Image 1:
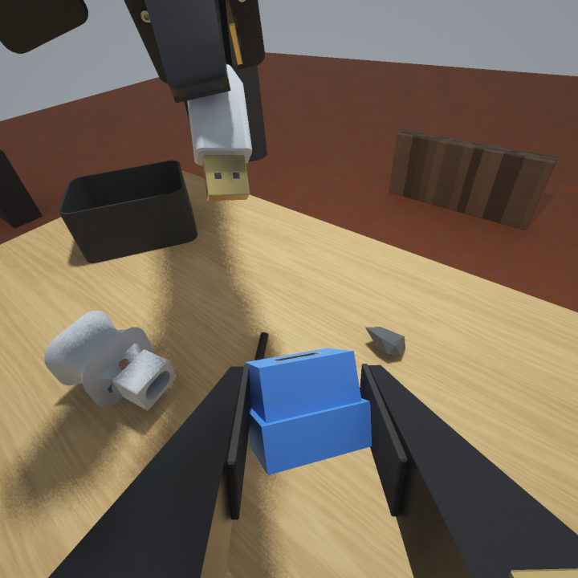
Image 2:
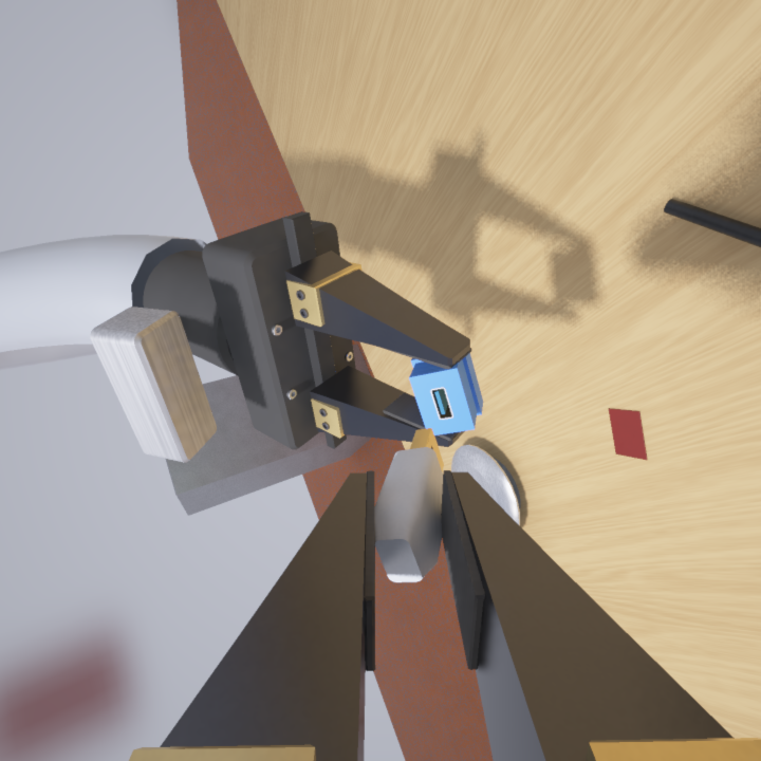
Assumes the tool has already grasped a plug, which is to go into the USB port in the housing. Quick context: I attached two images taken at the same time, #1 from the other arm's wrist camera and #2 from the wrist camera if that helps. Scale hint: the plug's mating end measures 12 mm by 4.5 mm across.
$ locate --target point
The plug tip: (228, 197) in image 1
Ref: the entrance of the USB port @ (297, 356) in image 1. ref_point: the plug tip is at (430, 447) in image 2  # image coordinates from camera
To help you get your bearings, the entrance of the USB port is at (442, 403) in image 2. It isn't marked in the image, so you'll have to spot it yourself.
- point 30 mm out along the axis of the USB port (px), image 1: (282, 249)
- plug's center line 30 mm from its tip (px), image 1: (216, 100)
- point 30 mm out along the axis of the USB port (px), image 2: (429, 449)
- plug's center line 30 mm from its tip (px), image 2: (407, 527)
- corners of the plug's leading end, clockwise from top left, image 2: (415, 429), (432, 427), (444, 464), (428, 466)
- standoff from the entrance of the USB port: 48 mm
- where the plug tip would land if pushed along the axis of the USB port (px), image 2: (451, 371)
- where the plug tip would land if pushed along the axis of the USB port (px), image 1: (250, 362)
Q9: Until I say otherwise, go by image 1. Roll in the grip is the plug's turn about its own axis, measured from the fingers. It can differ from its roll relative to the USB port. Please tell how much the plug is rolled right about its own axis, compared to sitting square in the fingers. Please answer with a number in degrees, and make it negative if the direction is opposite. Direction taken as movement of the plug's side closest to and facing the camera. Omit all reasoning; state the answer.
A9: 18.9
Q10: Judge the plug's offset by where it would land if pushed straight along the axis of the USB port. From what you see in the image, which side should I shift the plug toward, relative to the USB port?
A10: The right
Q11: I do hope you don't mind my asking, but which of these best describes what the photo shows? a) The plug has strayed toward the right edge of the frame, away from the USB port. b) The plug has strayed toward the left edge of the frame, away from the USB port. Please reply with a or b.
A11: b
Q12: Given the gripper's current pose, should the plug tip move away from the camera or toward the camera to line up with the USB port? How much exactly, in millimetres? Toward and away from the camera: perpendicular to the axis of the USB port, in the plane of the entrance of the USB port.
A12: toward, 4 mm
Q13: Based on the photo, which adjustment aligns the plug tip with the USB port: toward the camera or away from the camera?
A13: toward
